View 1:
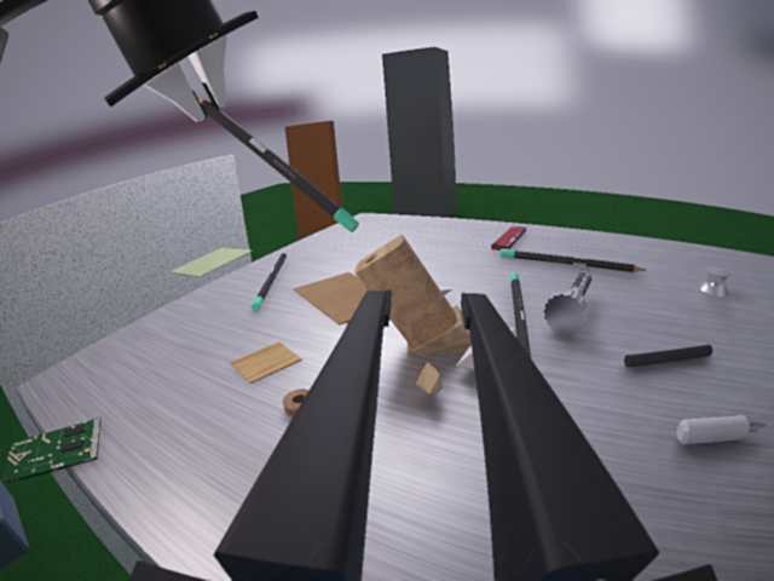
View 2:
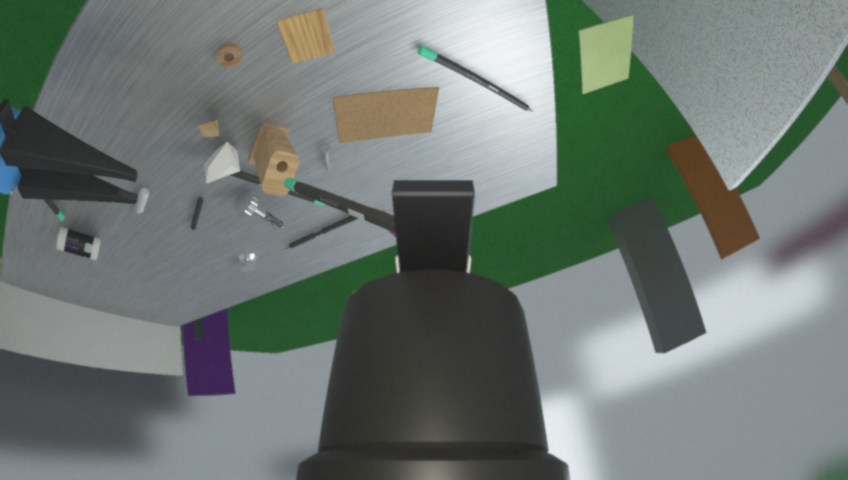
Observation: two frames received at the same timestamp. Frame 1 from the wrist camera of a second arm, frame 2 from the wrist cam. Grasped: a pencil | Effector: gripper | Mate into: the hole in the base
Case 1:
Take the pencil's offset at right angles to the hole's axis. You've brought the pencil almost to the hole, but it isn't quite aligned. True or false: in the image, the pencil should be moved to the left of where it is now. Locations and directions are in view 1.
True
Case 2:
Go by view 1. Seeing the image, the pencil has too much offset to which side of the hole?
The right
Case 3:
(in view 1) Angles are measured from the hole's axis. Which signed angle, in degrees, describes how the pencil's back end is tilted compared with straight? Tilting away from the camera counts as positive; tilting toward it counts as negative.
+16°
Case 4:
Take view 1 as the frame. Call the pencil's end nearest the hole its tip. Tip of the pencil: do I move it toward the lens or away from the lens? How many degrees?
Away from the lens, 16°
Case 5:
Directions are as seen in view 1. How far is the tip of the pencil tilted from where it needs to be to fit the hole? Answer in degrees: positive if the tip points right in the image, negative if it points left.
+14°
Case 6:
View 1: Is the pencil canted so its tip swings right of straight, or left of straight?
Right
